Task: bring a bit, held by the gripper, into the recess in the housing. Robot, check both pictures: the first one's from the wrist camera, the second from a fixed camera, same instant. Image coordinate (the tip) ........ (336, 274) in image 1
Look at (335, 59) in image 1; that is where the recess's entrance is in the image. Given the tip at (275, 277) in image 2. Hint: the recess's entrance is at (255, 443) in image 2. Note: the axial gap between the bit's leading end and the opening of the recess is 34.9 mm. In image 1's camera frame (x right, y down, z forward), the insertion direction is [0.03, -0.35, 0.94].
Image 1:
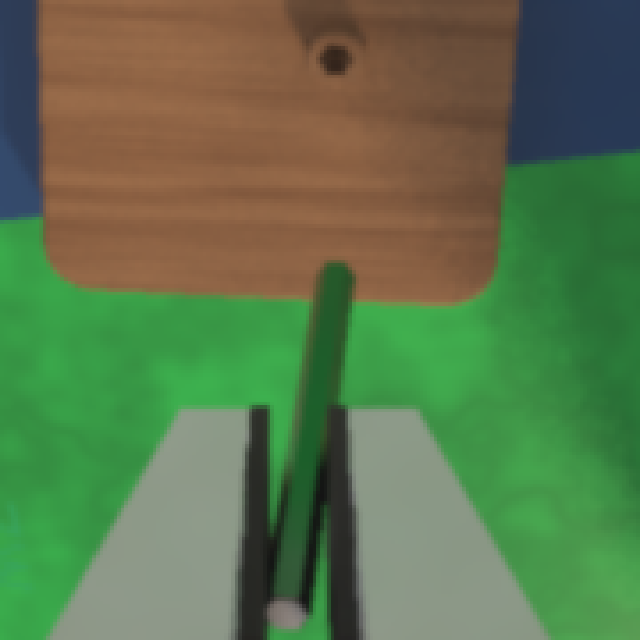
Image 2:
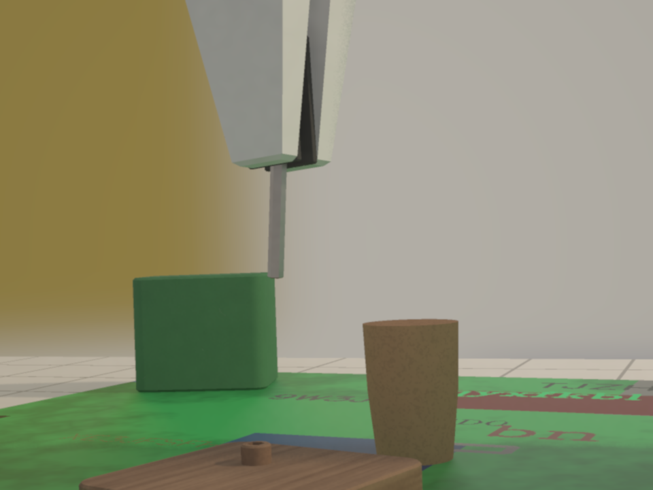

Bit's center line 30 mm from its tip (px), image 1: (297, 533)
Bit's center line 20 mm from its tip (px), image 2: (278, 181)
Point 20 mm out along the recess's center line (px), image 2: (252, 348)
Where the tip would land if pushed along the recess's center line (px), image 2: (281, 445)
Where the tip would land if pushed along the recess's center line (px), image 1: (340, 114)
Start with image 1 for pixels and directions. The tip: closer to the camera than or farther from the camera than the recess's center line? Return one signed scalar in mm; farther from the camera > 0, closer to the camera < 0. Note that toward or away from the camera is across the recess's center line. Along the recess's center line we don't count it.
6
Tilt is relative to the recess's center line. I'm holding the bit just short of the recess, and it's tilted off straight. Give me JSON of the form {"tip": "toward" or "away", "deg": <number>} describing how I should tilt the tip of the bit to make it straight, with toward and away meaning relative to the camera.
{"tip": "away", "deg": 8}
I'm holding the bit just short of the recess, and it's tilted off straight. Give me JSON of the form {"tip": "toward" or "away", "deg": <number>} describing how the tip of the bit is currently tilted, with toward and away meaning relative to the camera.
{"tip": "toward", "deg": 8}
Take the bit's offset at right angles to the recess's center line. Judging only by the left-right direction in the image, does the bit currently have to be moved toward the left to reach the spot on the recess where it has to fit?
Yes
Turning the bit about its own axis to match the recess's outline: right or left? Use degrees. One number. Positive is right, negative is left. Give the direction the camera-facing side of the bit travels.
2
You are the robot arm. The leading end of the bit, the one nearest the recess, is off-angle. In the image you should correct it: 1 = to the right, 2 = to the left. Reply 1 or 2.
2
